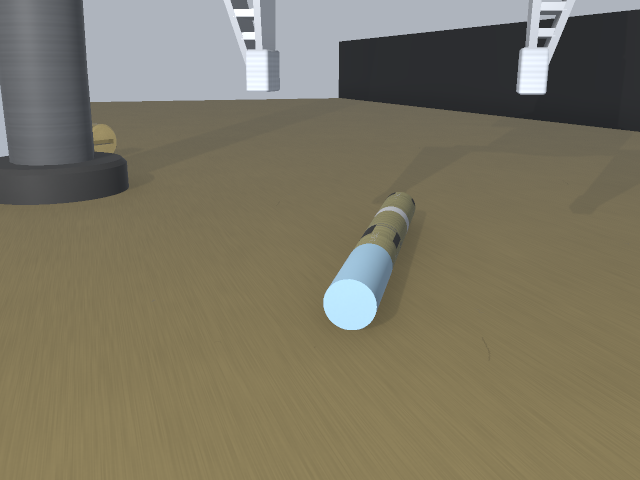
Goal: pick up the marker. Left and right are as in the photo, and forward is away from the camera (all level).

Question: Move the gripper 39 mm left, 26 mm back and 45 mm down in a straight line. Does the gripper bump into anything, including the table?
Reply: No
